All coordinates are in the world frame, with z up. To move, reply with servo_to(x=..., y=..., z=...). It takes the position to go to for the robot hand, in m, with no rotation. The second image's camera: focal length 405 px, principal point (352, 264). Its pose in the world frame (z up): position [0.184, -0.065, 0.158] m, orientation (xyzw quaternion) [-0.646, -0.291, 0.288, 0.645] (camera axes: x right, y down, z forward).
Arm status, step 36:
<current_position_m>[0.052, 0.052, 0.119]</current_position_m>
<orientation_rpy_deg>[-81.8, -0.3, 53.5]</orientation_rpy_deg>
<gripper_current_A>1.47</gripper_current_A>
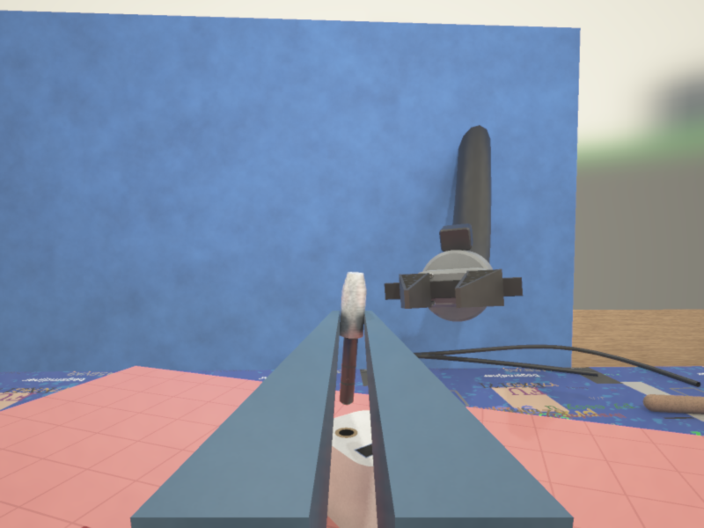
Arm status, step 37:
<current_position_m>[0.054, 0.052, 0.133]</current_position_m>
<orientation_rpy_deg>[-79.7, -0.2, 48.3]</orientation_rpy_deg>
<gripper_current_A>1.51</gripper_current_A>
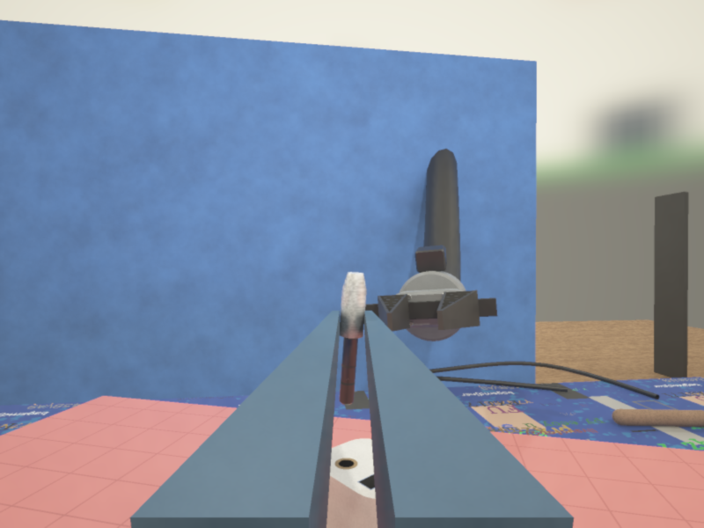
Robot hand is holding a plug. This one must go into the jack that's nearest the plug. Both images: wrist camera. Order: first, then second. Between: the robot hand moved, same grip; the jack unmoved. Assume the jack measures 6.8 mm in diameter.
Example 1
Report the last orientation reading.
[-79.7, -0.2, 48.3]
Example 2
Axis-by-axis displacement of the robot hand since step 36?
[0.002, 0.000, 0.014]
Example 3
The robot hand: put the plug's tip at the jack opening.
servo_to(x=0.054, y=0.052, z=0.107)
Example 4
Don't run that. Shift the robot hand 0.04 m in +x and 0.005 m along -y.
servo_to(x=0.094, y=0.047, z=0.133)
